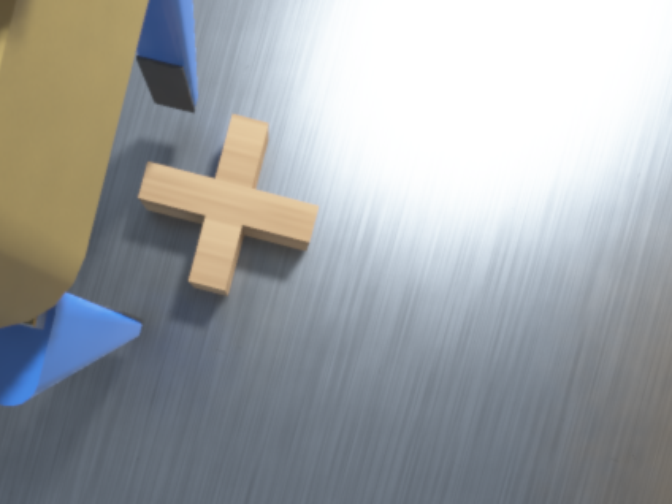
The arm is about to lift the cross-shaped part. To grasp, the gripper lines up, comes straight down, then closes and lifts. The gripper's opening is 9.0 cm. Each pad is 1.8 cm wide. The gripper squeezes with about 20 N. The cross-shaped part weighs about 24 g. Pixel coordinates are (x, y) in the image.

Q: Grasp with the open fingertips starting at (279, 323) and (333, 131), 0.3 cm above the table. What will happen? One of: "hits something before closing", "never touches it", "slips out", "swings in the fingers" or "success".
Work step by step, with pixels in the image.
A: Way in: clear.
The fingers overlap it by 1.6 cm from their tips.
Width at the pads: 1.6 cm
Once gripped, the pads press on it head-on.
Weight: about 24 g
Center of mass: (230, 207), 3.3 cm horizontally from the middle of where it's gripped
The pads can hold that.
Answer: success
